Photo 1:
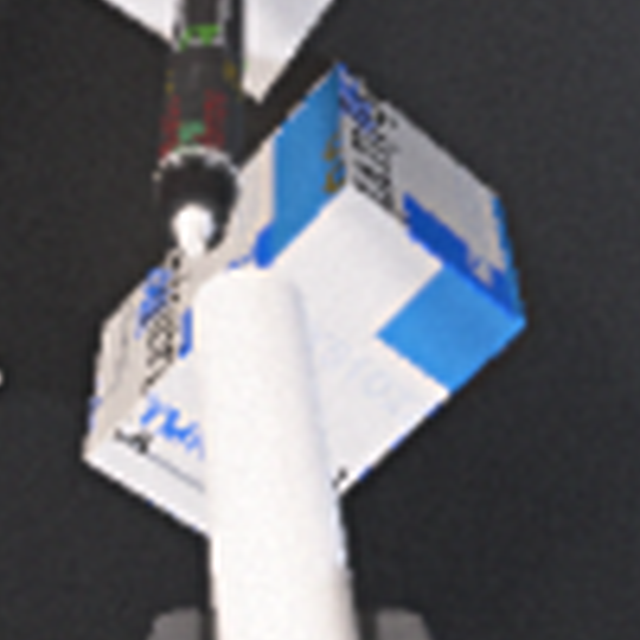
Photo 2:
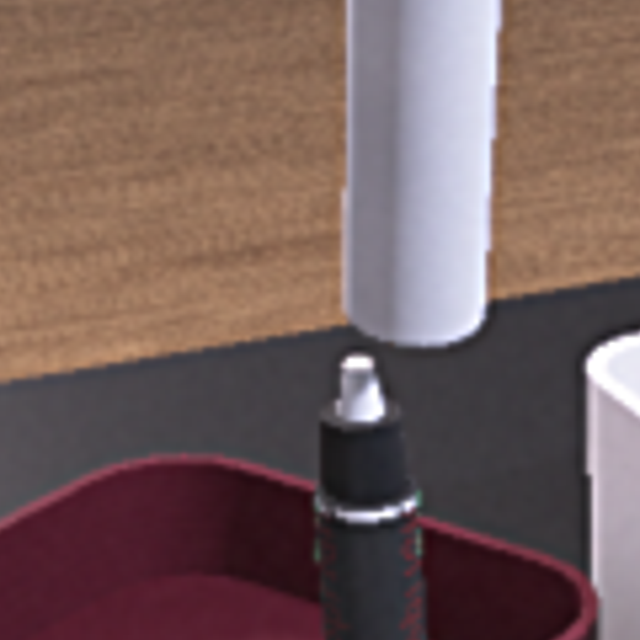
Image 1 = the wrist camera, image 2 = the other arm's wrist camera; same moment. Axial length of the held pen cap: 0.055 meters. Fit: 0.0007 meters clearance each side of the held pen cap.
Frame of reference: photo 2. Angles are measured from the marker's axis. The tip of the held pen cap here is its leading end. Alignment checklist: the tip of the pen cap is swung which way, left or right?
left

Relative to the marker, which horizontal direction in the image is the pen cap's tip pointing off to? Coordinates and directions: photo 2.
Left

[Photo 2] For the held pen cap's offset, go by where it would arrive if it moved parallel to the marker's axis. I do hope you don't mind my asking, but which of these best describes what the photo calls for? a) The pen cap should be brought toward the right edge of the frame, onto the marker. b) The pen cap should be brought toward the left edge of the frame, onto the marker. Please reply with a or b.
b

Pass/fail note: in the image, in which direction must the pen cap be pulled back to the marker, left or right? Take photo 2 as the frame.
Left

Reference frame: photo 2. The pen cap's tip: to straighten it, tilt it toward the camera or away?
Toward, by 9°.

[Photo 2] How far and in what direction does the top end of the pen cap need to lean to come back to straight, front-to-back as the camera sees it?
9° away from the camera

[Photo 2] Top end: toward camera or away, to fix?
away

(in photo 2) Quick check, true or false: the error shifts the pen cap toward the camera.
True
